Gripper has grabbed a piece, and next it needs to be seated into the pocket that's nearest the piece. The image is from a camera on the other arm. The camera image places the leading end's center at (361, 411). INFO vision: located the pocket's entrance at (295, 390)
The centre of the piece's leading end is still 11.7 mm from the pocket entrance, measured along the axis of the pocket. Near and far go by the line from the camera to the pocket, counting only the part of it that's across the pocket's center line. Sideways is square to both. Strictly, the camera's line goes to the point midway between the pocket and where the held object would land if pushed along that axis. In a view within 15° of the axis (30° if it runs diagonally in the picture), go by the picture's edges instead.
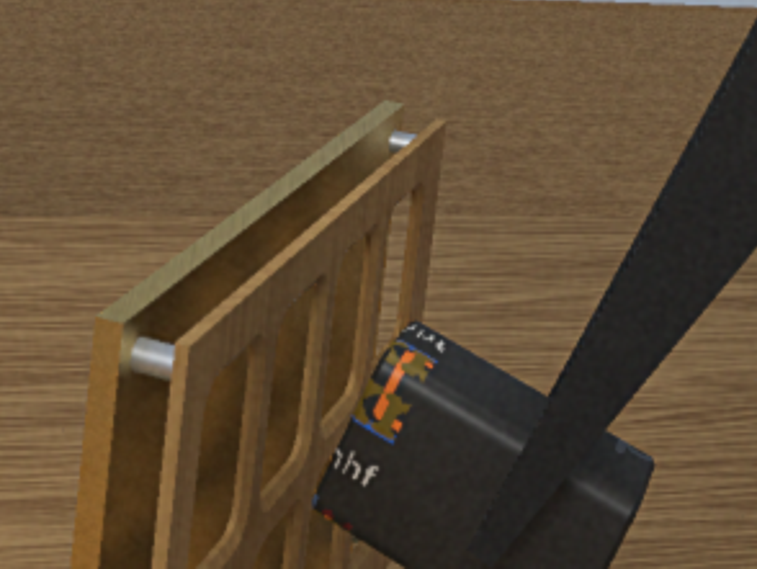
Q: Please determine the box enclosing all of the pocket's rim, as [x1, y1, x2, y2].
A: [261, 278, 326, 509]

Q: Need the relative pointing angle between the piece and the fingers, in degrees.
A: 84

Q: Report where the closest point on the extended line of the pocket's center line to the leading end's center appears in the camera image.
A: (360, 408)

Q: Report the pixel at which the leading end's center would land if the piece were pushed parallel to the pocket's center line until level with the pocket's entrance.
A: (296, 393)

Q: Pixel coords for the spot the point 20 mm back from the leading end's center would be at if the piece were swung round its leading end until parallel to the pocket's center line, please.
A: (476, 442)

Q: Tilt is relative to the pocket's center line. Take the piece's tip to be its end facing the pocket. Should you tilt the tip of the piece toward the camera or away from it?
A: away

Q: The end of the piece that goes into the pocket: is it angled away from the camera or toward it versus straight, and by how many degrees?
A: Toward the camera, 7°

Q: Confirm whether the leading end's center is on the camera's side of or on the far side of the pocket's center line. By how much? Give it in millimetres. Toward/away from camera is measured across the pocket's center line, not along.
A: 1.7 mm to the far side

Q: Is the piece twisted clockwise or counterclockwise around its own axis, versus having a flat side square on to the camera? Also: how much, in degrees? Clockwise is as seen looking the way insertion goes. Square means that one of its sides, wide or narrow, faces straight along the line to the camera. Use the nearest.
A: 24° counterclockwise

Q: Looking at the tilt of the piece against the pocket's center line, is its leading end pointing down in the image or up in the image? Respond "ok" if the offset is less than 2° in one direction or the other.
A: Up
